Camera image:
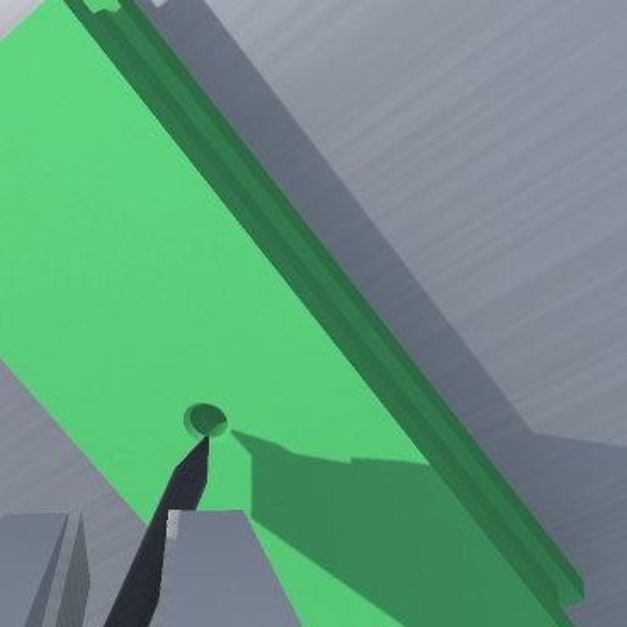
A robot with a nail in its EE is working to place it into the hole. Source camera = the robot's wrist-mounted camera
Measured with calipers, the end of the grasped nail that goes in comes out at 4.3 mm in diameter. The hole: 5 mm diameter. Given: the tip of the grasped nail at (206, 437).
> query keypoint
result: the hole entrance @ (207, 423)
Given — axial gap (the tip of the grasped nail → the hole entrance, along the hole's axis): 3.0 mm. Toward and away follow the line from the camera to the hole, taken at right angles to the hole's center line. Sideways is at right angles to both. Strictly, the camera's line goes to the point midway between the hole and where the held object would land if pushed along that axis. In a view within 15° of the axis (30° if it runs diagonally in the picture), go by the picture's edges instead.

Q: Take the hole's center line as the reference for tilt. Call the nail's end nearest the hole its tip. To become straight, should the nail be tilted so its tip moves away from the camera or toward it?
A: It should be tilted so its tip moves away from the camera.
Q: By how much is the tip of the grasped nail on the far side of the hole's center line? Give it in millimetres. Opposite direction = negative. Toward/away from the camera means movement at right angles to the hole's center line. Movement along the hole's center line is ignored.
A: -1
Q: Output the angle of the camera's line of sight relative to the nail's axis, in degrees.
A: 50.5°
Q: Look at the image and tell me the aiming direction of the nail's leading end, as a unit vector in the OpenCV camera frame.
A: [0.28, -0.55, 0.79]
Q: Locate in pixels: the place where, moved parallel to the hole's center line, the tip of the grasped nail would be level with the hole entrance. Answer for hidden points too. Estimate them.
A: (214, 423)
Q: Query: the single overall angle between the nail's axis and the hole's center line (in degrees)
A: 10.3°
